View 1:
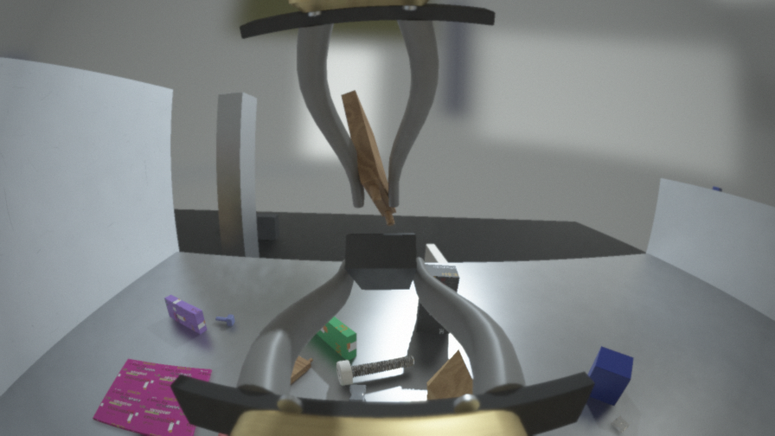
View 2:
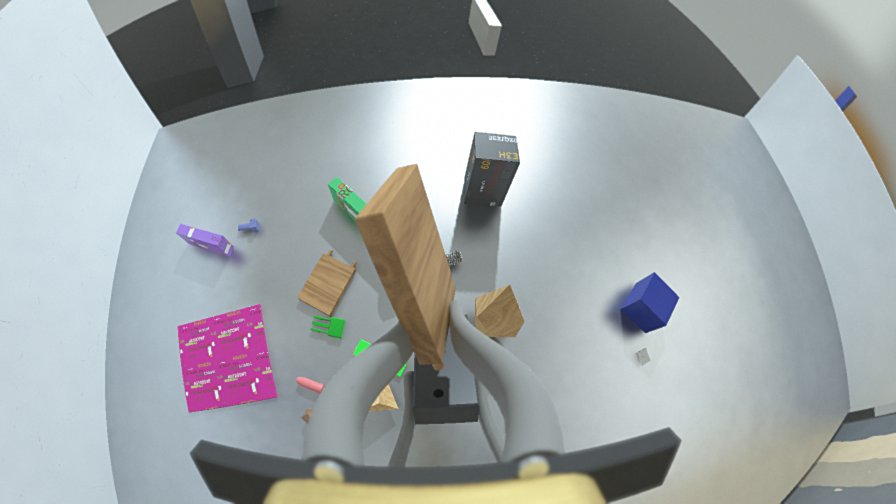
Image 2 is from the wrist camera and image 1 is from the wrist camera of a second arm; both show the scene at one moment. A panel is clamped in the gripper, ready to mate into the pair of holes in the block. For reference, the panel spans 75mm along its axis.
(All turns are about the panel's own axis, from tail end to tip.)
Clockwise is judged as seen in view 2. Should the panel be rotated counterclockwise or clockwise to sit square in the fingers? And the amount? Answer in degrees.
10 degrees counterclockwise
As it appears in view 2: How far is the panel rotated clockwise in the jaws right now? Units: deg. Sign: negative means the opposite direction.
10
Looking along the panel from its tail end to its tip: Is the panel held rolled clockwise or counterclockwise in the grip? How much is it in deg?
10 degrees clockwise
